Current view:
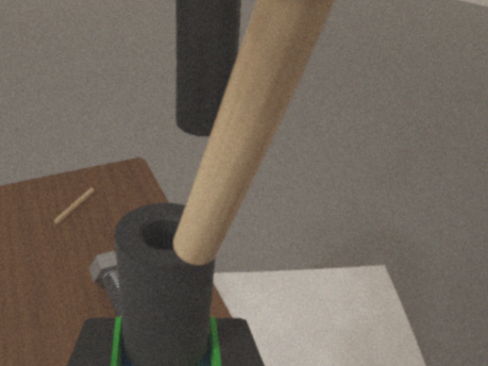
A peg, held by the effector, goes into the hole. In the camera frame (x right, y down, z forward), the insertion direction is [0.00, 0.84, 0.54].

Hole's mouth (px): (165, 231)
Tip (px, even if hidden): (194, 249)
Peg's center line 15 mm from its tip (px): (235, 149)
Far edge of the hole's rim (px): (166, 217)
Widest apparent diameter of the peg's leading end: 31 px
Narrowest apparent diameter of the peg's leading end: 25 px
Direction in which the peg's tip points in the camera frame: [-0.19, 0.65, 0.74]
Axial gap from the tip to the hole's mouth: 3.6 mm
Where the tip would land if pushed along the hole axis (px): (192, 273)
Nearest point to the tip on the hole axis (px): (165, 208)
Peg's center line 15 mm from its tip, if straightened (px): (199, 120)
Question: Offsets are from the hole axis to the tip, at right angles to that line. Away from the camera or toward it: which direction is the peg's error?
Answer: Toward the camera.
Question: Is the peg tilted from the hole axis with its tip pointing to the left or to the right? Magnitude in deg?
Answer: 11 degrees left
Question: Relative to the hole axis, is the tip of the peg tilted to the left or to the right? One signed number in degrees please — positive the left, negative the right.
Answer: 11
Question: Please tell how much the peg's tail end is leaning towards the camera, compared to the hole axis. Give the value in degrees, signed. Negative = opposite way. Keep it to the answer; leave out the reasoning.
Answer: 16
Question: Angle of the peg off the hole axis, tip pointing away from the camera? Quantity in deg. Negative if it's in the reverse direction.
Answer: 16
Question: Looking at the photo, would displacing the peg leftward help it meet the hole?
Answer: Yes
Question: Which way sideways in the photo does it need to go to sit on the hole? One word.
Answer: left
